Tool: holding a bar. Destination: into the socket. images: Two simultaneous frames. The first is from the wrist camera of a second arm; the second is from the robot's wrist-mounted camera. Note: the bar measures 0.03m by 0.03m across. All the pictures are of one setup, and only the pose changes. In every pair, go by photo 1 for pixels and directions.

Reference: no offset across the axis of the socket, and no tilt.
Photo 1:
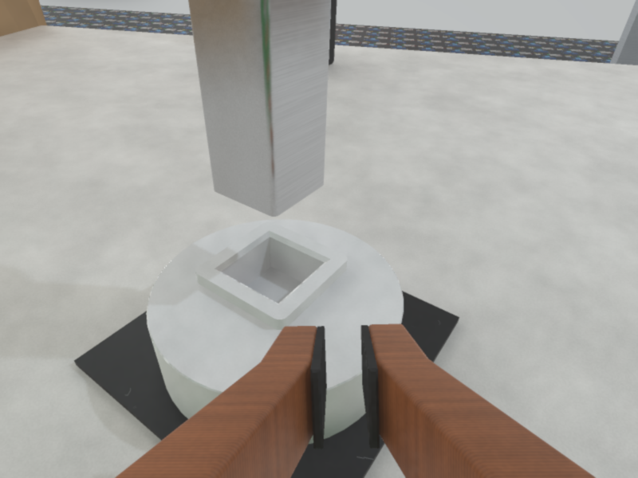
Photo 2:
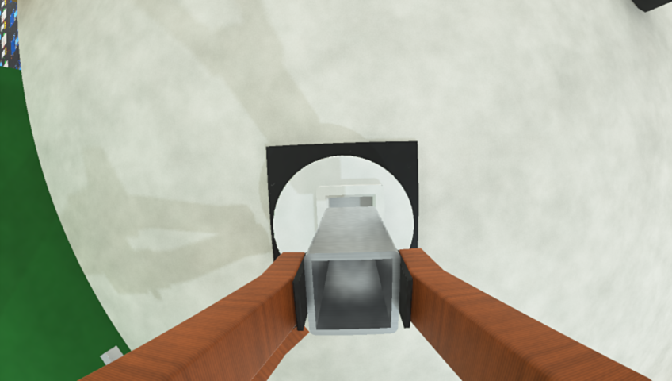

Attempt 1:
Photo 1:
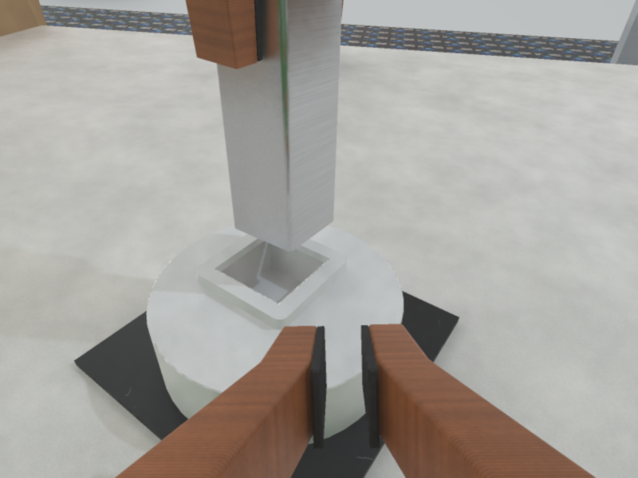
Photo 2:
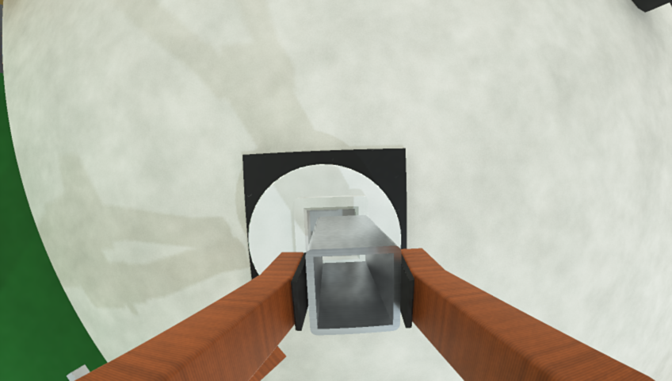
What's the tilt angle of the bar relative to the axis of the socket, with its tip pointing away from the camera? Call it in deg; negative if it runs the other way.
-3

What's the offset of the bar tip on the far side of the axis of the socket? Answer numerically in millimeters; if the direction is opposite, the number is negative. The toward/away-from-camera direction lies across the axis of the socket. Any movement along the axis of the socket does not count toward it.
5.0

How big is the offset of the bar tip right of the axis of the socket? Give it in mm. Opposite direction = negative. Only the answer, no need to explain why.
5.3
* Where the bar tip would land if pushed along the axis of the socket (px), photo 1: (285, 255)

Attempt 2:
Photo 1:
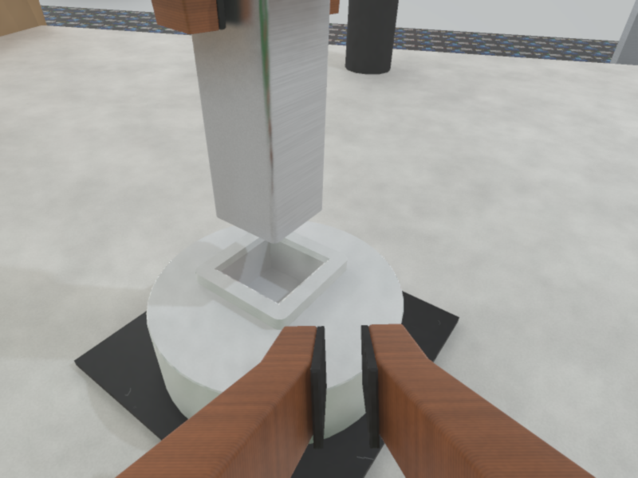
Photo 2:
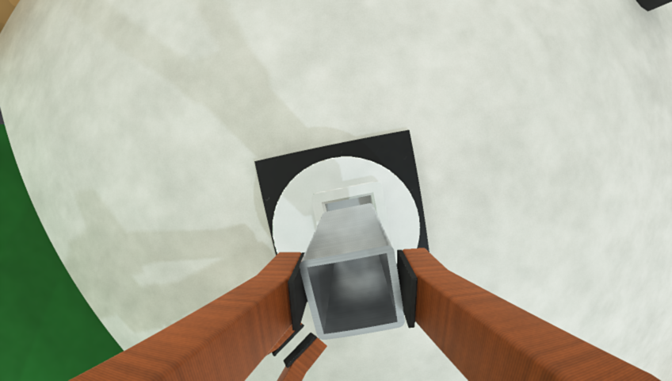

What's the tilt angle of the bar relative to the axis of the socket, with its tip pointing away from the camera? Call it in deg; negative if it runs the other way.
0

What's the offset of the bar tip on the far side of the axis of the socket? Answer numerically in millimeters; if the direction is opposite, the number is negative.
-0.4

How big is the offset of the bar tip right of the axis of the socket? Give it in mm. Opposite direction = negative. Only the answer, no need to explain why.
-0.3
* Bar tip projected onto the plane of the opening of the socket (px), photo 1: (272, 264)

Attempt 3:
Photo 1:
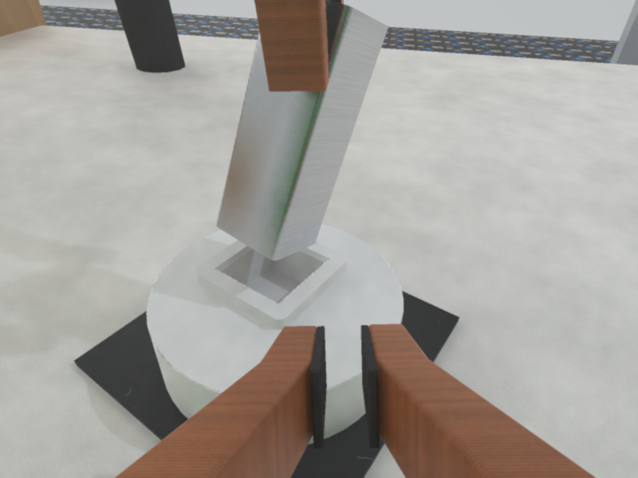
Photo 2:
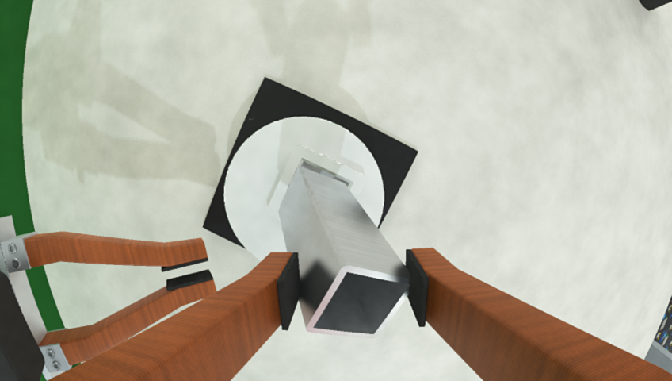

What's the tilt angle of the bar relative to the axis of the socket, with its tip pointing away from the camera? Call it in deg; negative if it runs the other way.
-9

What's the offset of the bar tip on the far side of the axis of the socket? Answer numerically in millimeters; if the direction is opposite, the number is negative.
-0.9

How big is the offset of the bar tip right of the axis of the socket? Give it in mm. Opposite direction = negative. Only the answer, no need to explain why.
-1.9
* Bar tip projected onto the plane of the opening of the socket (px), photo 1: (269, 265)
